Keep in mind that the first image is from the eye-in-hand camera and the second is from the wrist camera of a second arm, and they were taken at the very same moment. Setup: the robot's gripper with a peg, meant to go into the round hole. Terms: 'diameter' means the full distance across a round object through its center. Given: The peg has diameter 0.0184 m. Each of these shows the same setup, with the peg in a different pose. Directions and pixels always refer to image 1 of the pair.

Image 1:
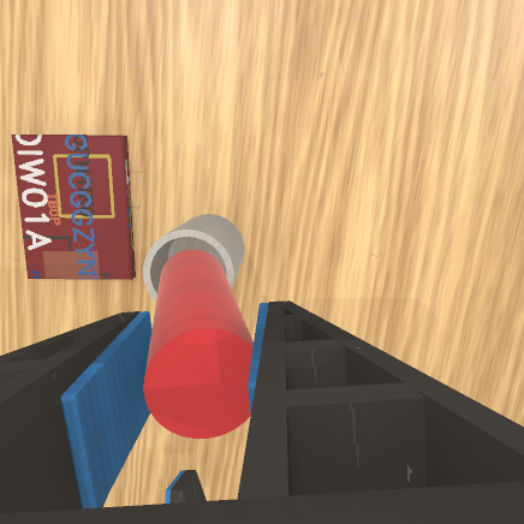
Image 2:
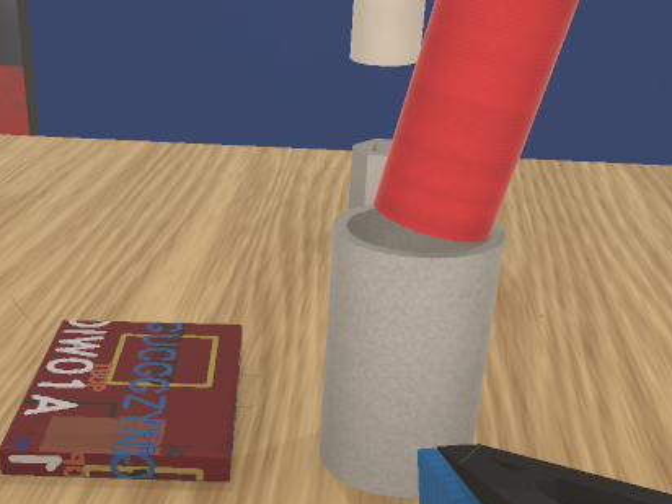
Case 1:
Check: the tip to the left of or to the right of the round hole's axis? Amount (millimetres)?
Right, 2 mm

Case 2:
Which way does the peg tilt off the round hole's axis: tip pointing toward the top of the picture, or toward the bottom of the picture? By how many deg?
0 deg

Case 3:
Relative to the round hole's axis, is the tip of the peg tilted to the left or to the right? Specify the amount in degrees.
Left, 12 deg

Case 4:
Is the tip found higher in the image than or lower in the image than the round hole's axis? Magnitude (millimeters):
Lower, 1 mm
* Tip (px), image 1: [193, 280]
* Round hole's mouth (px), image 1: [188, 274]
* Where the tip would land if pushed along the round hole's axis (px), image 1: [194, 278]
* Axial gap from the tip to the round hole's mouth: 2 mm

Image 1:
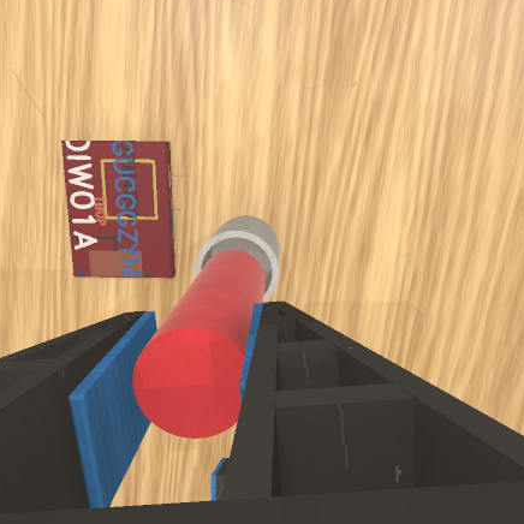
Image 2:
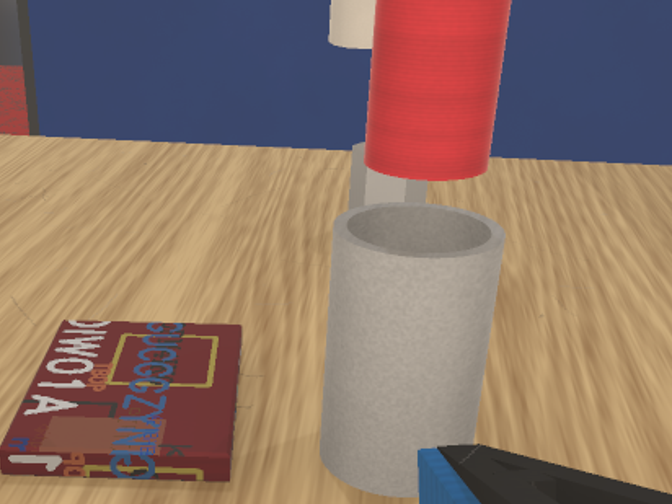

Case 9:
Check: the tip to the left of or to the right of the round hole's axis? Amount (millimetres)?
0 mm

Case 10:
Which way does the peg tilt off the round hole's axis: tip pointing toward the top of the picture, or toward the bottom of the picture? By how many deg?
0 deg

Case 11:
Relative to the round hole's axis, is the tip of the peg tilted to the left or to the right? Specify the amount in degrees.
0 deg

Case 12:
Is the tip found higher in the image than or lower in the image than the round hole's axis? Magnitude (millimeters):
0 mm
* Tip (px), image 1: [233, 280]
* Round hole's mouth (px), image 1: [236, 272]
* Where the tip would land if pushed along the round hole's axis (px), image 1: [236, 272]
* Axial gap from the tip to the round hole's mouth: 10 mm
